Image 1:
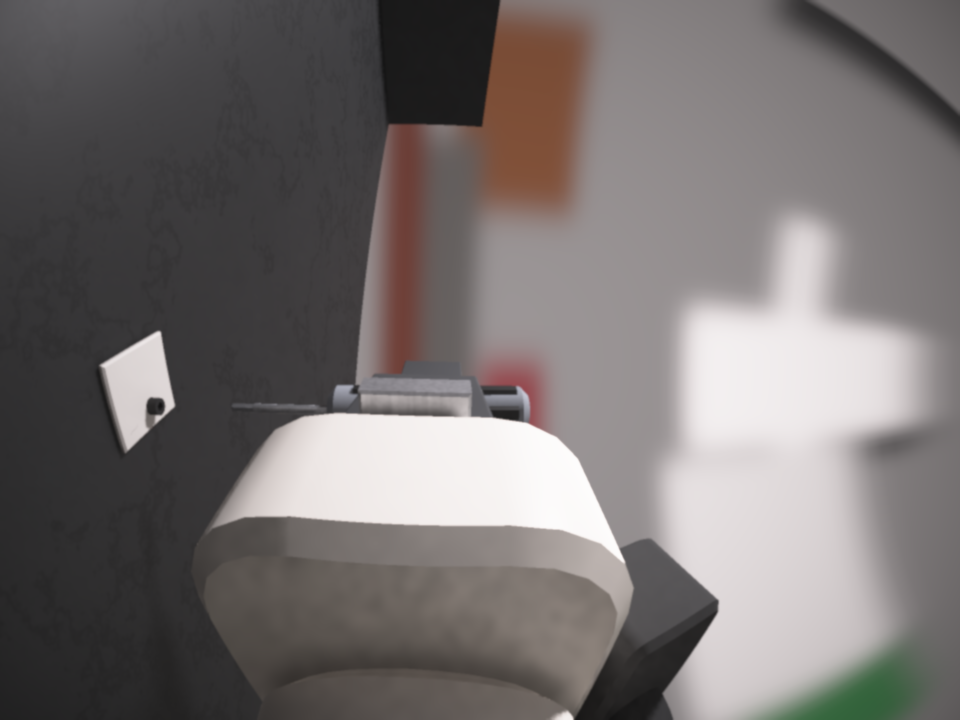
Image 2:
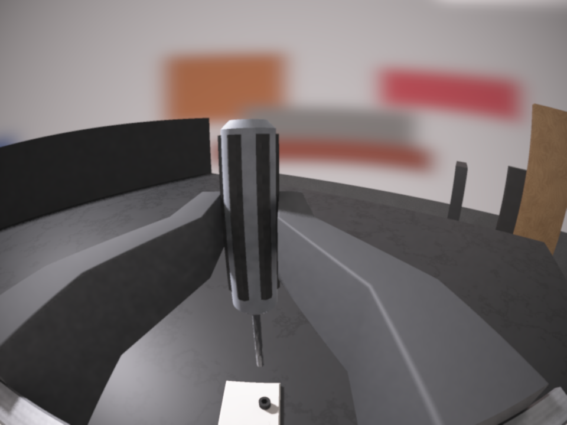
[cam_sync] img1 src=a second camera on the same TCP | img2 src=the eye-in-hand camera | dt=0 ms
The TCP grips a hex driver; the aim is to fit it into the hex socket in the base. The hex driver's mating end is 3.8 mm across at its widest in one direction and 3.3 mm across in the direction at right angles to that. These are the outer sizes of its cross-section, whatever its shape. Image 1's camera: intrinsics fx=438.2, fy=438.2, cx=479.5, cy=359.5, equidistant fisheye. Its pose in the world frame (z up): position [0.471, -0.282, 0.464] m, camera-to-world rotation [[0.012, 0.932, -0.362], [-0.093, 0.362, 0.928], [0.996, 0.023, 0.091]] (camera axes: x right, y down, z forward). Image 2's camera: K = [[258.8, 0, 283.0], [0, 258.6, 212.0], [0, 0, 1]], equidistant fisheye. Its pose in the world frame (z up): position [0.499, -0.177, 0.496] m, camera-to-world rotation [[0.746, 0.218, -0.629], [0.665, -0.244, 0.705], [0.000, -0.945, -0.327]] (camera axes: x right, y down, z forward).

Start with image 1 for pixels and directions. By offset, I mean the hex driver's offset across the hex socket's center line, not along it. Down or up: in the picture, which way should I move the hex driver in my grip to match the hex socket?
down
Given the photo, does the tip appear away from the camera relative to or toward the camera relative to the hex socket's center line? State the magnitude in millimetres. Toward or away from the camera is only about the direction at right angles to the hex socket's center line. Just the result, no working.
2.4 mm away
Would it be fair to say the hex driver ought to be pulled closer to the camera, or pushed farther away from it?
pulled
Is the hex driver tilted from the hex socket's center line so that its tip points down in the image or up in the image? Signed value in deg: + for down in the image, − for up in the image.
+1
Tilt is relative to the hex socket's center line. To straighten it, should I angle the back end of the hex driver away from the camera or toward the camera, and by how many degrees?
Toward the camera, 2 degrees
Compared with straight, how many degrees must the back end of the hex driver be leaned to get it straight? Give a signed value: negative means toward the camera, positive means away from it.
-2°
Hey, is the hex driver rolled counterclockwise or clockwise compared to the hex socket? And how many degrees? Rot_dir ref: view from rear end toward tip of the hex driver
Can't tell exactly from this view: probably between 10° clockwise and 34° counterclockwise. A closer look or another angle would help.
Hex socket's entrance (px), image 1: (160, 406)
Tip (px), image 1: (233, 407)
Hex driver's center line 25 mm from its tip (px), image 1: (288, 409)
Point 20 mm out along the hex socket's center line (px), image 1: (197, 409)
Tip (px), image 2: (260, 365)
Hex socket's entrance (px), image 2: (264, 401)
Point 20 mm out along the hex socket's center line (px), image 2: (262, 385)
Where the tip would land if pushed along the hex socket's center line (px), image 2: (263, 397)
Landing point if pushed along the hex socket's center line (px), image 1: (163, 402)
